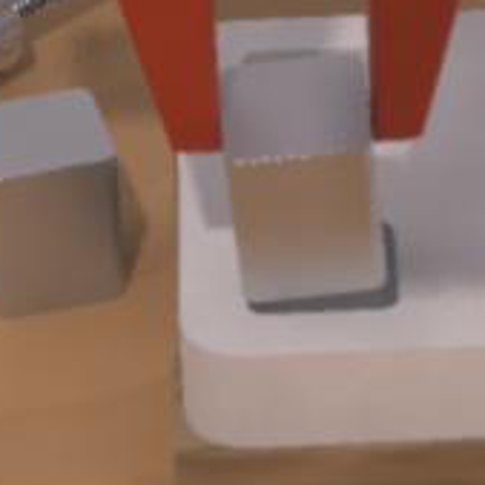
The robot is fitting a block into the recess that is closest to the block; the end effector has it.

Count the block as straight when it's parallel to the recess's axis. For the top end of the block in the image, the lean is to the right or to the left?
left

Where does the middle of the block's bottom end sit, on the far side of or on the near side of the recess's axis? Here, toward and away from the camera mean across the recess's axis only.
Near side

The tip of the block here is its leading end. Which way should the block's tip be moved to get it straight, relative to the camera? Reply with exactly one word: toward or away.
toward

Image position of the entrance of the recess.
[321, 267]

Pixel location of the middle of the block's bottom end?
[311, 246]

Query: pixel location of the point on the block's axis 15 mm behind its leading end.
[301, 166]

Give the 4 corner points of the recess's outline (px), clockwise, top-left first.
[244, 226], [394, 219], [400, 308], [247, 315]

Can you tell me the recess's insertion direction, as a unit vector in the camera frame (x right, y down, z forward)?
[0.01, 0.85, 0.53]

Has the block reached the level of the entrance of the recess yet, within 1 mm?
No

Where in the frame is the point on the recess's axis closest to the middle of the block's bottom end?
[320, 239]

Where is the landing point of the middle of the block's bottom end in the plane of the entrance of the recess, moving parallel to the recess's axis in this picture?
[312, 273]
